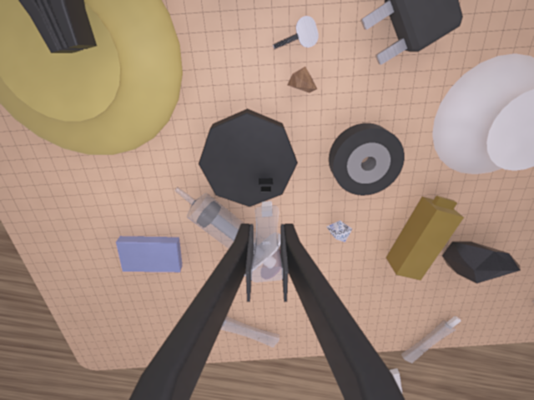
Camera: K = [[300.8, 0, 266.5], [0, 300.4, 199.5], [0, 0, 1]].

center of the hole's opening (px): [266, 189]
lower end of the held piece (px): [267, 203]
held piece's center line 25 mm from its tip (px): [267, 222]
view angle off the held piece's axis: 26°
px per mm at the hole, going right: 1.5
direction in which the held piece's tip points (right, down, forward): [0.00, -0.43, 0.90]
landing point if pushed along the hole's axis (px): [266, 196]
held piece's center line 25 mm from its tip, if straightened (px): [268, 224]
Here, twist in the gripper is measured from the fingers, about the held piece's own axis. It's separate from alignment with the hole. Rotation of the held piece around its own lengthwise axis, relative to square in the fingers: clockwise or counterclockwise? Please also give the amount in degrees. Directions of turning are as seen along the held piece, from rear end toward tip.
Hard to tell from this view: somewhere between 16° clockwise and 12° counterclockwise. A closer look or another angle would help.
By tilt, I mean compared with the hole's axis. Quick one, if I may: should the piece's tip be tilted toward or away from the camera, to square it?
Toward
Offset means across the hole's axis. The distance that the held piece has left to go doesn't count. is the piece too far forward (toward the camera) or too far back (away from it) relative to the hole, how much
too far back, 5.7 mm
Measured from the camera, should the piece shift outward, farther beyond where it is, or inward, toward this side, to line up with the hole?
Inward
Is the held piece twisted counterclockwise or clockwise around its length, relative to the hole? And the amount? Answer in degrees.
Unclear from this view: probably between 7° clockwise and 21° counterclockwise. I'd look again from closer, or from another side.
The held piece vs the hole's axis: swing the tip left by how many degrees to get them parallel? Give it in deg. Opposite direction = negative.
1
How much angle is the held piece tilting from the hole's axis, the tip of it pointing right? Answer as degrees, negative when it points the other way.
1
